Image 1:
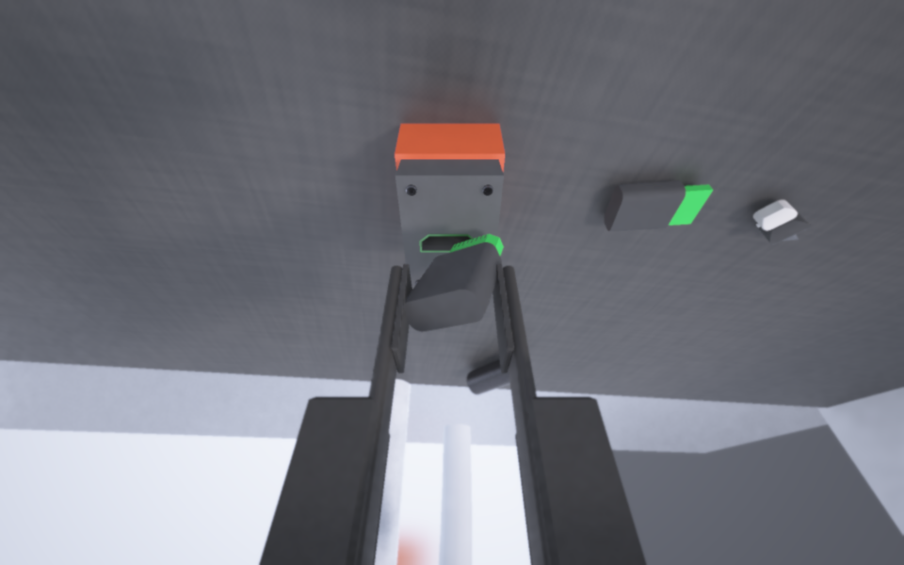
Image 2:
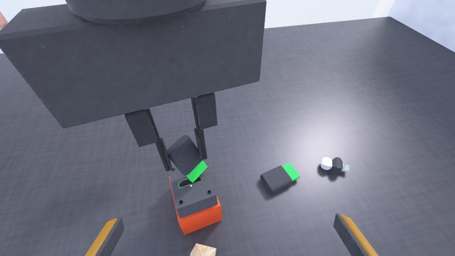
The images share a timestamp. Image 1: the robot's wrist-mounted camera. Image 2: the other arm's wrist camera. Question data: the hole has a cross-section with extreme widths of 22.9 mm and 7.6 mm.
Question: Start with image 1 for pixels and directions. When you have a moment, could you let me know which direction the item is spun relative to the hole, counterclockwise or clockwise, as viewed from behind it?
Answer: Counterclockwise
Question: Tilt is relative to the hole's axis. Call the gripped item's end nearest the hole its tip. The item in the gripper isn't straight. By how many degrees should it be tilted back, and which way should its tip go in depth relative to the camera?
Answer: 8°, tip toward the camera
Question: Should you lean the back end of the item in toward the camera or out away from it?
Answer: away
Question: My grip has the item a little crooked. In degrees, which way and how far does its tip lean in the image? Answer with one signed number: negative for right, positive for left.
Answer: -16°
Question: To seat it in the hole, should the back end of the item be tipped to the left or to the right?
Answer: right
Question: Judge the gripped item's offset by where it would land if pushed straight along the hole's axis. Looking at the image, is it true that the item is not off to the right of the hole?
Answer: No
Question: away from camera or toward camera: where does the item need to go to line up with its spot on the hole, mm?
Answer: away from camera, 1.2 mm
